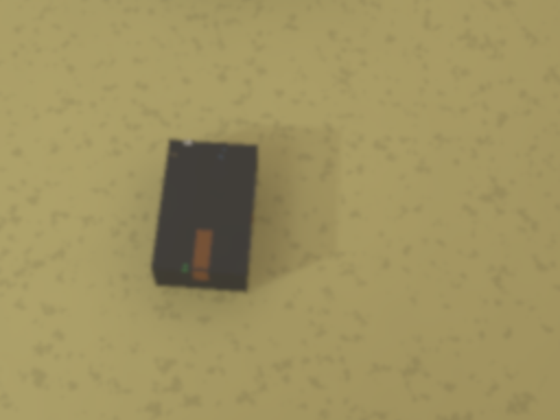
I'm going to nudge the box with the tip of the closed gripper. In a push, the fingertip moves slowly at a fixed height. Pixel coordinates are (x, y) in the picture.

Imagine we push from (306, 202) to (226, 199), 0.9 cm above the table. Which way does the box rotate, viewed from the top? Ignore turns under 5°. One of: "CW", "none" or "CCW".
CCW
